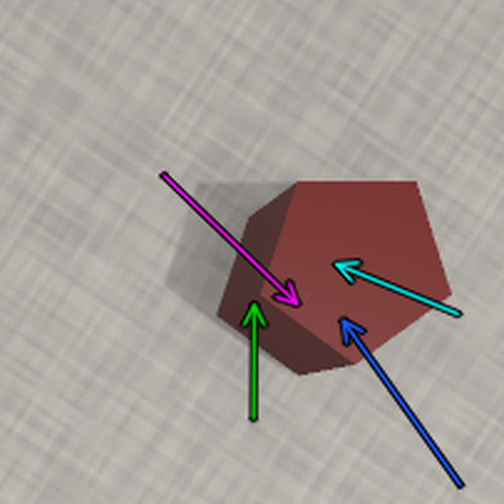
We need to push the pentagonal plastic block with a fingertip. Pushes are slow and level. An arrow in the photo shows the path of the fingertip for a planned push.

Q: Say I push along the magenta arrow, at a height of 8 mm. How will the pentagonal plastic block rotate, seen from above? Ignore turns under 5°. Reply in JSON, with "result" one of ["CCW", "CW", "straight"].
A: {"result": "CCW"}
